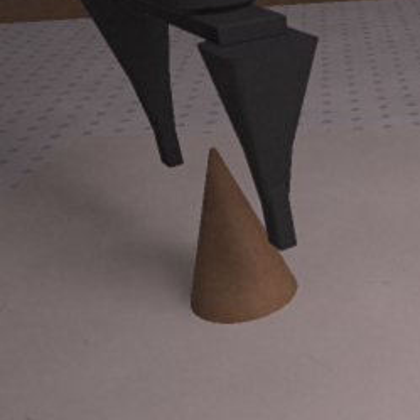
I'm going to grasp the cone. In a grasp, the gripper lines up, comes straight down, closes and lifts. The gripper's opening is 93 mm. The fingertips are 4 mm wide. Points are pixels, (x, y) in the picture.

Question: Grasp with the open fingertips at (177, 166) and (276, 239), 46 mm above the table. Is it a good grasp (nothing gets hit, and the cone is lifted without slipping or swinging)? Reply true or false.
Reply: true
